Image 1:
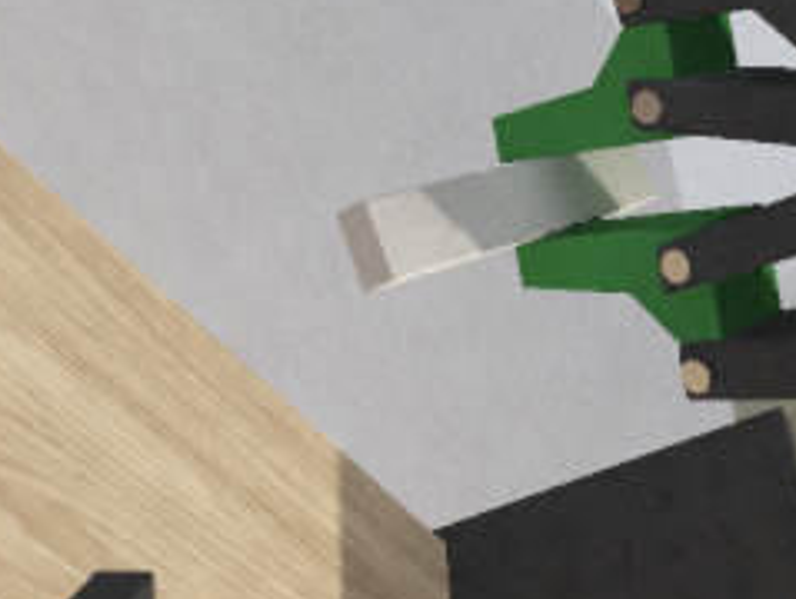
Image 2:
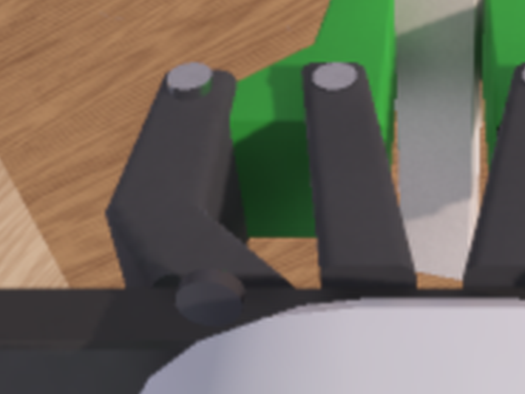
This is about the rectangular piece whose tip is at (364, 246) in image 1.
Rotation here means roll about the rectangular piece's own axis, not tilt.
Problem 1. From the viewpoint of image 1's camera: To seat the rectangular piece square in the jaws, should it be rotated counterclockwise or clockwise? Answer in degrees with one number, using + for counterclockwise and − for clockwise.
-14
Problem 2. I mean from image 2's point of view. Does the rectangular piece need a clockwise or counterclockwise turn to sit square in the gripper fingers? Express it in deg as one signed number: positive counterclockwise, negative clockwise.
+14
